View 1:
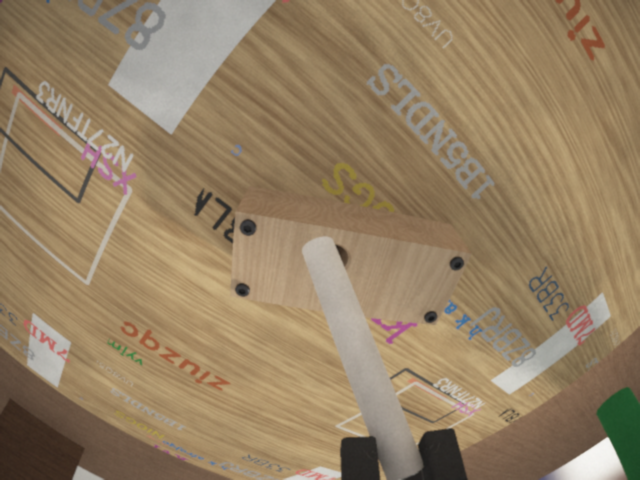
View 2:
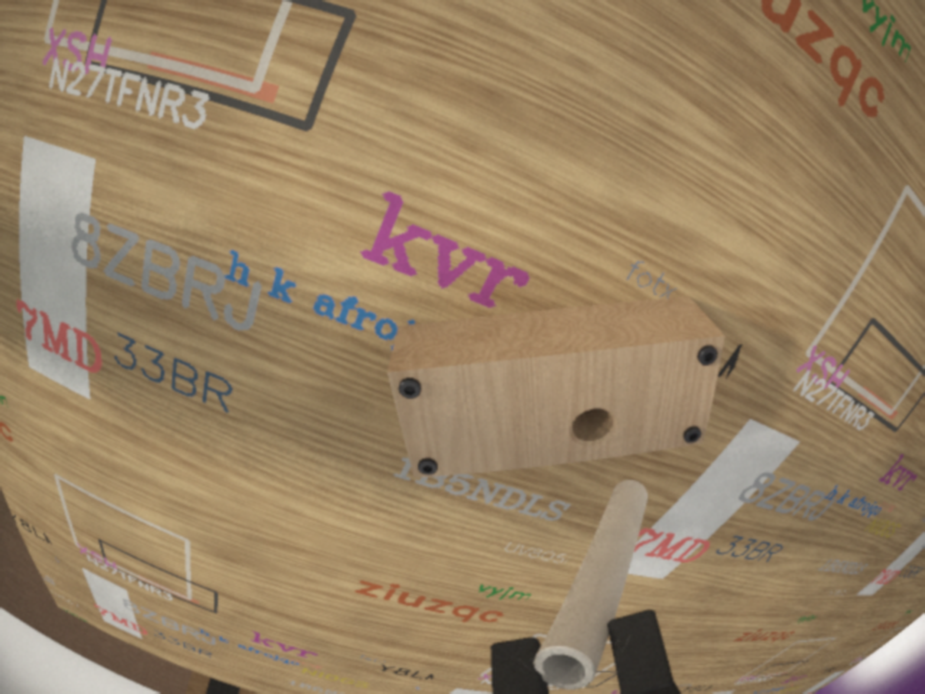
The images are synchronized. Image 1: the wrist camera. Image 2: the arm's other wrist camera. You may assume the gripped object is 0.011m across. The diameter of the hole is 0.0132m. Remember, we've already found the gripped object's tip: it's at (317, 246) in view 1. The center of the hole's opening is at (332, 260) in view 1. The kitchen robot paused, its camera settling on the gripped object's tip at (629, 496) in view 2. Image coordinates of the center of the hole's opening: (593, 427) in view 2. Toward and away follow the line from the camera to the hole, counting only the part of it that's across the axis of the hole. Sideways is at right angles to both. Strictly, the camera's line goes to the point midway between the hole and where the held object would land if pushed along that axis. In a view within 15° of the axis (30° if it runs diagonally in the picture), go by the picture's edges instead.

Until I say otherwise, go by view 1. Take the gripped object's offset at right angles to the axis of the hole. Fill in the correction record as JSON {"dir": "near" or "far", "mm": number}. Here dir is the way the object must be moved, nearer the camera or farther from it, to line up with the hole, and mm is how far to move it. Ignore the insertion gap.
{"dir": "far", "mm": 16.6}
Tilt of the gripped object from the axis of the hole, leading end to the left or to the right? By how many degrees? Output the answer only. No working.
18 degrees left
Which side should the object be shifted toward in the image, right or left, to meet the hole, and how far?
Right, 5.1 mm
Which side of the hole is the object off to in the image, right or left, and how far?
Left, 5.1 mm
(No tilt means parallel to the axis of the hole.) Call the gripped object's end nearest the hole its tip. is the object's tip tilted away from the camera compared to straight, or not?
no
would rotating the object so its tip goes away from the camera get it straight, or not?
yes
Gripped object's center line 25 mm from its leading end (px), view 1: (344, 314)
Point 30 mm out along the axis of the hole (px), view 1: (334, 309)
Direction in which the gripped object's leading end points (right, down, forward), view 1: [-0.32, -0.81, 0.49]
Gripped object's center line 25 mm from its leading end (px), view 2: (616, 535)
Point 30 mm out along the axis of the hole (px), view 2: (617, 500)
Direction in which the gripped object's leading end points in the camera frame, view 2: [0.44, -0.13, 0.89]
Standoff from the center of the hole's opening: 17.0 mm
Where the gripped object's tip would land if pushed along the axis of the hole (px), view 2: (616, 458)
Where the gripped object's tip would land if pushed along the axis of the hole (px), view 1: (318, 223)
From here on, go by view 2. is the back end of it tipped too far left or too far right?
left
